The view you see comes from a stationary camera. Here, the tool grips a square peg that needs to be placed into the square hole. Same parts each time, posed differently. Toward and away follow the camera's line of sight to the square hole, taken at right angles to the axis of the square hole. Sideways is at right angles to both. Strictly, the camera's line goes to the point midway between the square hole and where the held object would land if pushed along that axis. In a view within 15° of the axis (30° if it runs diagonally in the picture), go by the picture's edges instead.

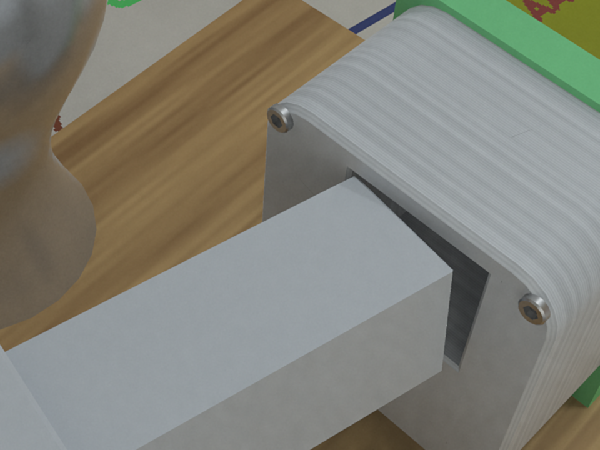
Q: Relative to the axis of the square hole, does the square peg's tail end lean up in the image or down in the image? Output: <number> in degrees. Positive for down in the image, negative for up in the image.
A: -11
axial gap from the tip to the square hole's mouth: 4 mm

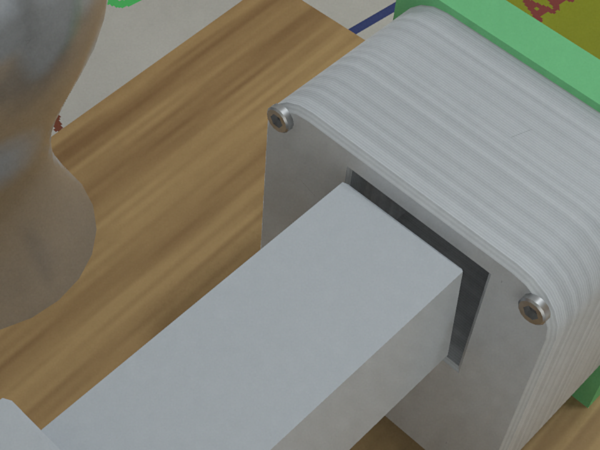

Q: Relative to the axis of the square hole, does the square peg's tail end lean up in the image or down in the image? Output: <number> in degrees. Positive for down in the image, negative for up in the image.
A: 0
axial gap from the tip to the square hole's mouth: 2 mm

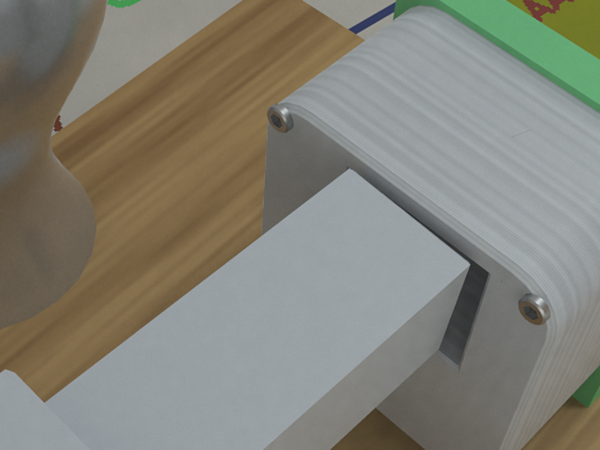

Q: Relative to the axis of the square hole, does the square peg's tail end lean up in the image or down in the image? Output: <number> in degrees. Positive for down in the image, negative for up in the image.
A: -1
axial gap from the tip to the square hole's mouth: 2 mm

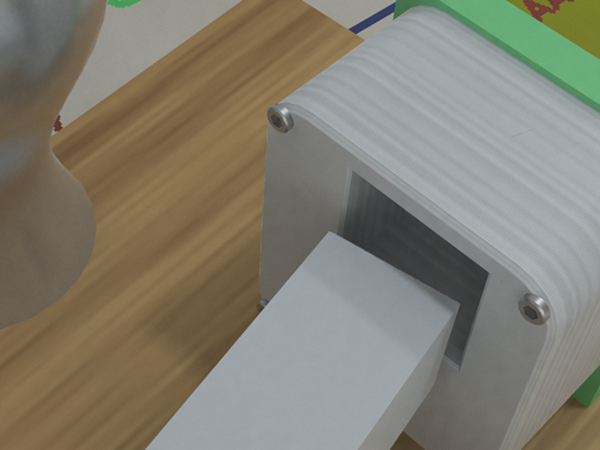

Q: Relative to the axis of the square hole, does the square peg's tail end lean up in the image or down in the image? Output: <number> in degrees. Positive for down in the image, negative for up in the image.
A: 9
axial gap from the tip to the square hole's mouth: 3 mm

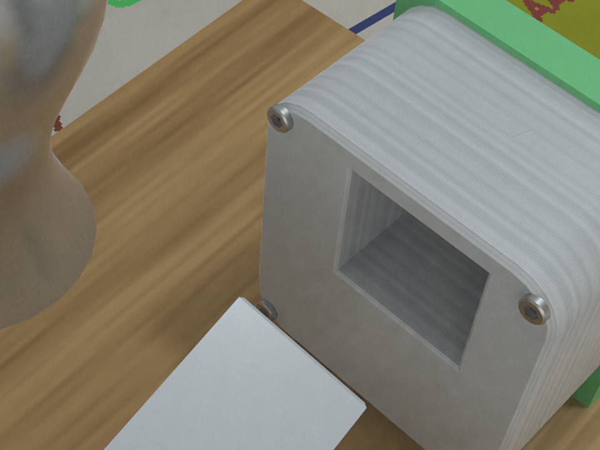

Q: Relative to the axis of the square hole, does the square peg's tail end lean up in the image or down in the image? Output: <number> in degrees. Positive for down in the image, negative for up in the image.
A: 8
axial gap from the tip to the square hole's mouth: 34 mm

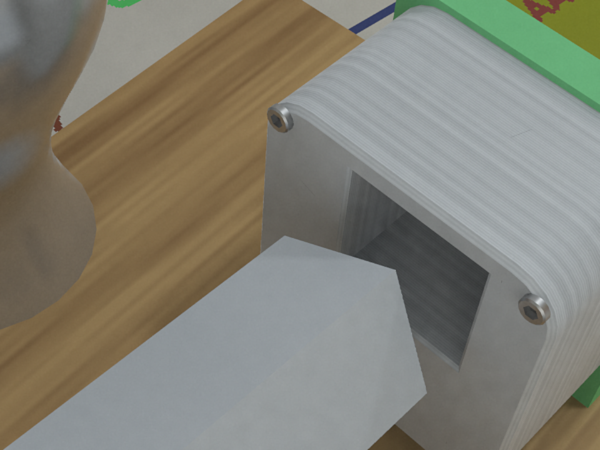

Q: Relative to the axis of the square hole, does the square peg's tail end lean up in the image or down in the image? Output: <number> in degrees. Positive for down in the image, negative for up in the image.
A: -1
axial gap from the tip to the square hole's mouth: 12 mm

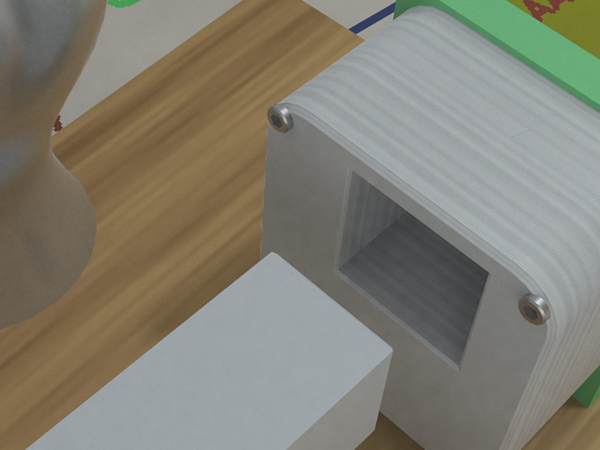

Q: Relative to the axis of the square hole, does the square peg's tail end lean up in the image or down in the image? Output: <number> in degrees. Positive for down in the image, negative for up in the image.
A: 0
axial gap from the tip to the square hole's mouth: 24 mm

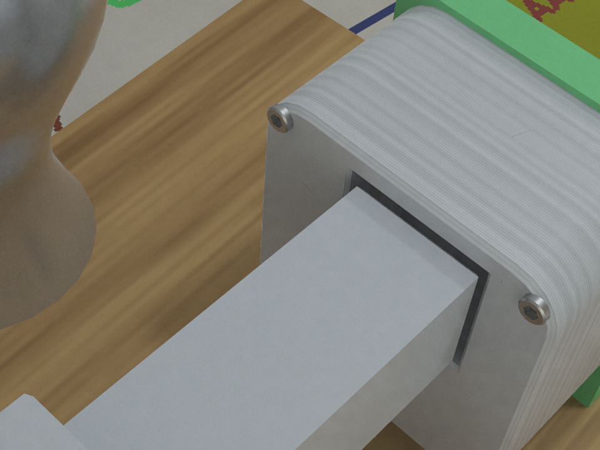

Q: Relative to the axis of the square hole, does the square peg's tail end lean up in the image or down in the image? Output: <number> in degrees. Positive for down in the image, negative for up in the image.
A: 0
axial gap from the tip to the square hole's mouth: 1 mm
